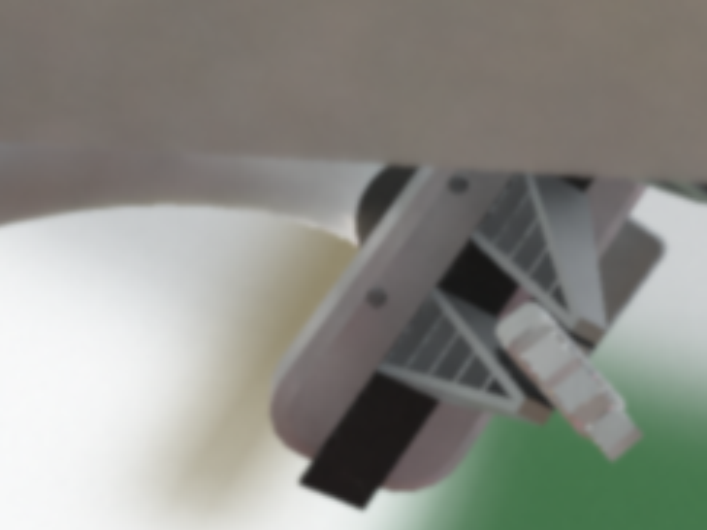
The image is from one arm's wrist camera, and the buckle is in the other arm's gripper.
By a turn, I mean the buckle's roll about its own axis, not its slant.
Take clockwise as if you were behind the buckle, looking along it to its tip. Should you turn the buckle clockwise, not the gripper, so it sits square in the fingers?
Yes

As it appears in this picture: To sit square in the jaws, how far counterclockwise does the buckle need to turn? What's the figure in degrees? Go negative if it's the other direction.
+20

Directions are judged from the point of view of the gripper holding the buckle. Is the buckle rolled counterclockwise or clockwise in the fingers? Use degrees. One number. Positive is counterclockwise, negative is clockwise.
+20

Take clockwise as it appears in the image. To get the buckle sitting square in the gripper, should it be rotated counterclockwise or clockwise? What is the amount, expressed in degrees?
Counterclockwise, 20 deg
